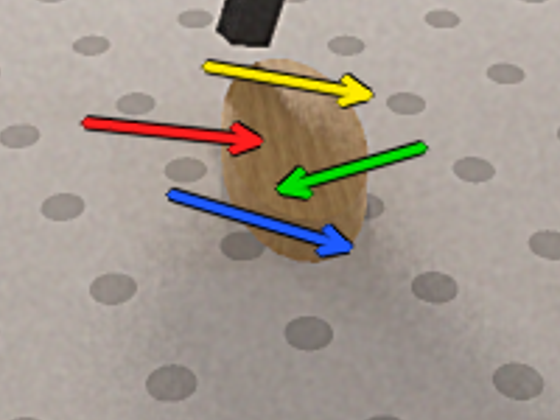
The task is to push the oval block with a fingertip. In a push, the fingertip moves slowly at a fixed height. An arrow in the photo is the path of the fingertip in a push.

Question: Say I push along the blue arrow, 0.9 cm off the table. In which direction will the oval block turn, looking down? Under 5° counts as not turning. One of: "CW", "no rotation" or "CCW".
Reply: CCW
